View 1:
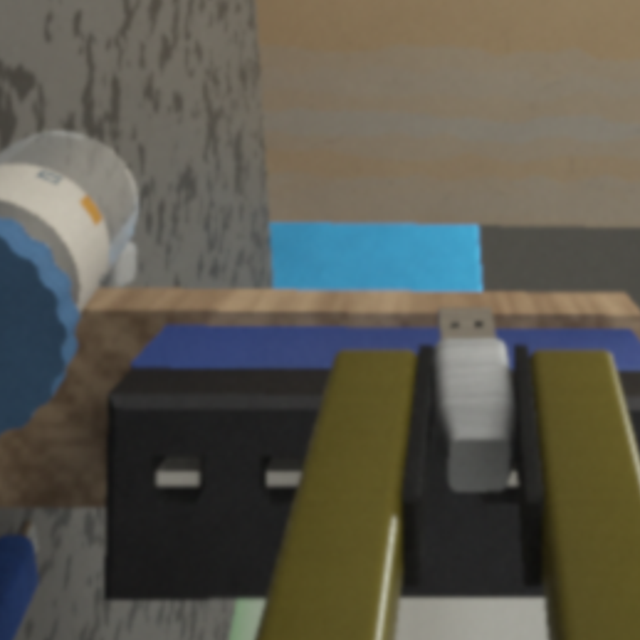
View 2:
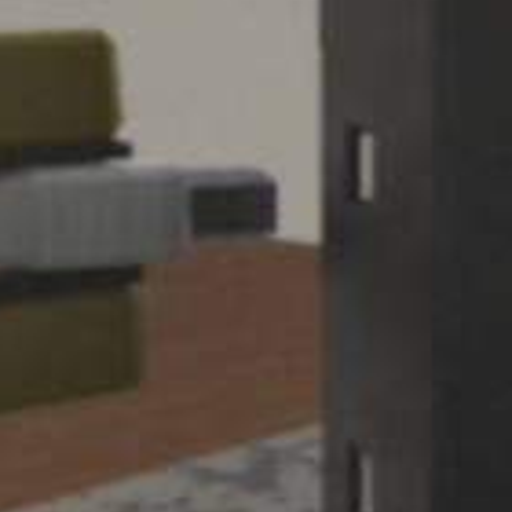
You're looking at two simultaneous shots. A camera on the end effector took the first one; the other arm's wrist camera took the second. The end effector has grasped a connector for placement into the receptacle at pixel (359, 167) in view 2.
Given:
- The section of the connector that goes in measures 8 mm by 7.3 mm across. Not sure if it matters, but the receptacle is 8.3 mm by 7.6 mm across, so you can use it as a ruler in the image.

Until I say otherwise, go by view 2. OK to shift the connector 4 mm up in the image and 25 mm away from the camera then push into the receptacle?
Not yet. That move goes the wrong way. Swing the connector's back end 14° away from the camera, pivoting on its leading end. Shift the connector 4 mm up in the image and 25 mm towards the camera. Then push it straight in.
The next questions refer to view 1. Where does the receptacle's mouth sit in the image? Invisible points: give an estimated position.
[501, 480]
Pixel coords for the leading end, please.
[464, 328]
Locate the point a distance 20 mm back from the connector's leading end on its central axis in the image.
[472, 400]
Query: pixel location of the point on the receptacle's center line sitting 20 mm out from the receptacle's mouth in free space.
[513, 540]
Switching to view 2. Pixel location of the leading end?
[261, 204]
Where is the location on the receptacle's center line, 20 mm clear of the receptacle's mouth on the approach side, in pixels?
[162, 172]
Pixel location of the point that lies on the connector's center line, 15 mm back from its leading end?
[140, 211]
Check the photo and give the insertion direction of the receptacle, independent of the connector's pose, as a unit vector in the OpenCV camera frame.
[0.85, -0.07, 0.52]
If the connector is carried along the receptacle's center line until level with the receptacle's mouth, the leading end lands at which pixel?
[278, 203]
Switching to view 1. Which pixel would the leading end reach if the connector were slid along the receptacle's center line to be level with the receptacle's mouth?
[464, 324]
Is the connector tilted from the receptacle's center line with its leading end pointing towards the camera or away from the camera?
Towards
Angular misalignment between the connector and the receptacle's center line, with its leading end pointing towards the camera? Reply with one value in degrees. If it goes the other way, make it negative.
13
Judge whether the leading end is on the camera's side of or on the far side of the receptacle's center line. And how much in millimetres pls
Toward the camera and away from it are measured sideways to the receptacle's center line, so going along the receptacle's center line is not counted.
25 mm to the camera's side
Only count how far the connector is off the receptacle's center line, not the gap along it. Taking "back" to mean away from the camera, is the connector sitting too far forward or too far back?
too far forward
